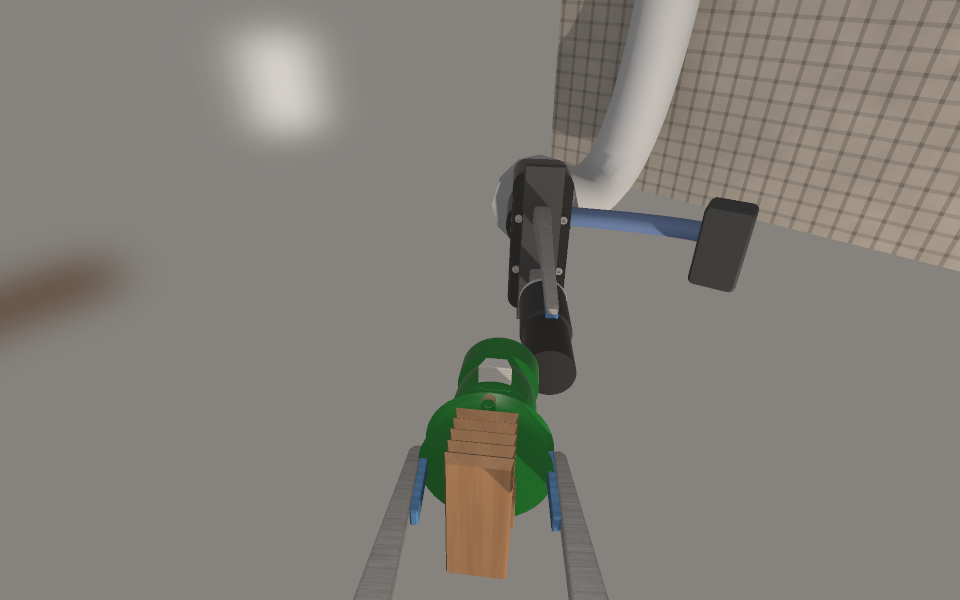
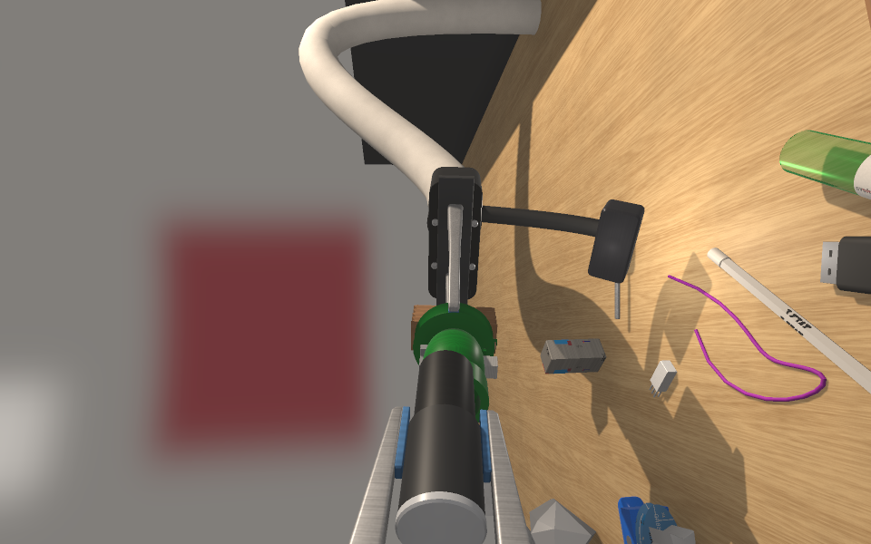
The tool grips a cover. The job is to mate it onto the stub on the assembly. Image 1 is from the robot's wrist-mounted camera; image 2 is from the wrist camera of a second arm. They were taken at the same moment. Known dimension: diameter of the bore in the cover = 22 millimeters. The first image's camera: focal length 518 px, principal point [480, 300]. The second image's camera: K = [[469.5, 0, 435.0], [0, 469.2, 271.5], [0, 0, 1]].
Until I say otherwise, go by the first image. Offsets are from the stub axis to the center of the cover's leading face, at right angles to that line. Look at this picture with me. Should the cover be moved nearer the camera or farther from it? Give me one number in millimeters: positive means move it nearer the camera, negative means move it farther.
-4.8 mm
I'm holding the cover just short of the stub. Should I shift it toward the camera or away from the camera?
I should shift it away from the camera.
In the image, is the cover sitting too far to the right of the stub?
No
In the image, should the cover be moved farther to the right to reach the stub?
Yes
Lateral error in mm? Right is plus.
-18.8 mm
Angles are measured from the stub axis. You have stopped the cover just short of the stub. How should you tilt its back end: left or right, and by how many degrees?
Right, 3°
